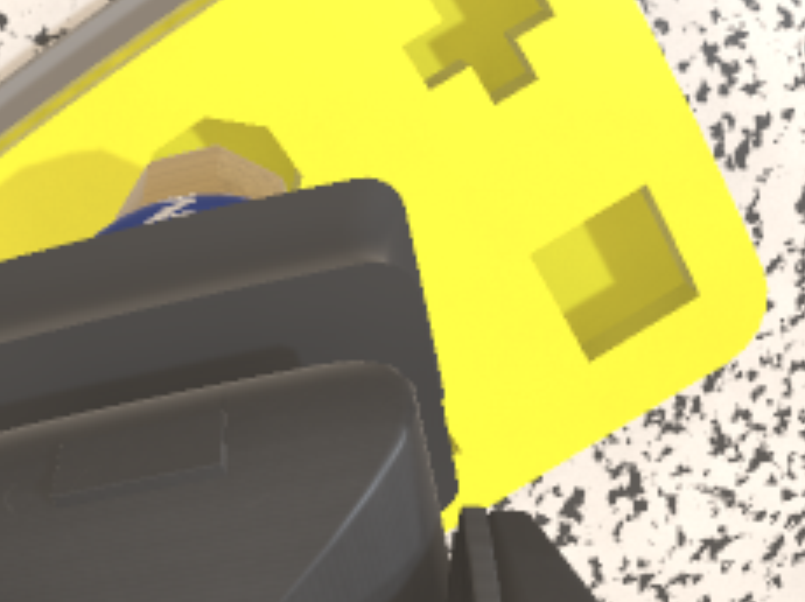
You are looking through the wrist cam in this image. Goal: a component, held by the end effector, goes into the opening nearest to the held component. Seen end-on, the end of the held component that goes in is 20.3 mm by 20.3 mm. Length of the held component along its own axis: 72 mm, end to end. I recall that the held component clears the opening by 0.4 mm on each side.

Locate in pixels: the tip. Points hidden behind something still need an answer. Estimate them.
(209, 203)
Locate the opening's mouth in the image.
(222, 193)
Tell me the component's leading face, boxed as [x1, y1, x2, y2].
[144, 146, 275, 257]
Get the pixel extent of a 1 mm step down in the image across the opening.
6.8
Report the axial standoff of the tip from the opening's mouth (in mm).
20.0
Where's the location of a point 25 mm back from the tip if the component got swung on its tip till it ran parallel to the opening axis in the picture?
(227, 266)
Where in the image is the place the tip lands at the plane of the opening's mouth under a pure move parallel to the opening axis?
(198, 165)
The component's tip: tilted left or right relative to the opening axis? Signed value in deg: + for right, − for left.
+6
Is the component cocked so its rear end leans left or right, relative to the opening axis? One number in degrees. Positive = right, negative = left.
-6
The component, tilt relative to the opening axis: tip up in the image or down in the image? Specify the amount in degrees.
15 deg up
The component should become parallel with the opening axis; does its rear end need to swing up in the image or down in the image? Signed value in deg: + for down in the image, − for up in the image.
-15
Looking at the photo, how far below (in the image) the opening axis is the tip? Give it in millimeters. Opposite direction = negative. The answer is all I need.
-4.1
